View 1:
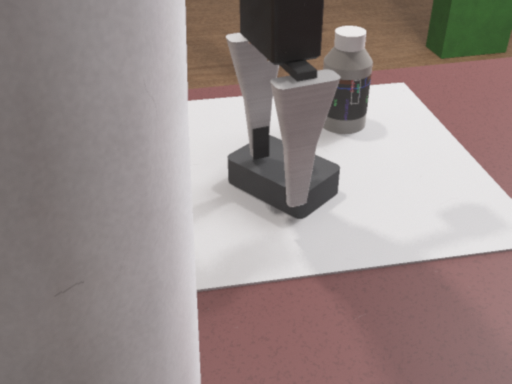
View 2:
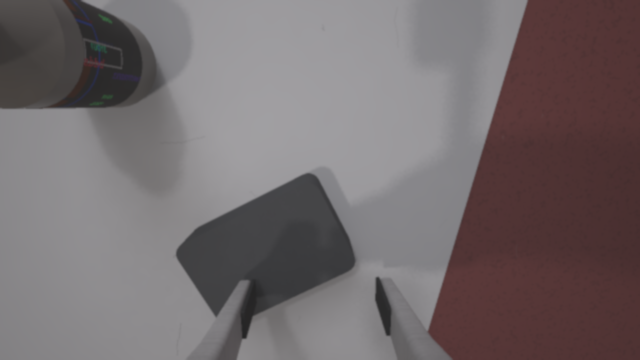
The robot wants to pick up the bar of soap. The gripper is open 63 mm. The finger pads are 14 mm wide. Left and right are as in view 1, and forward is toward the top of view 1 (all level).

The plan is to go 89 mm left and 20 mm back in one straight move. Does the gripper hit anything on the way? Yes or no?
No
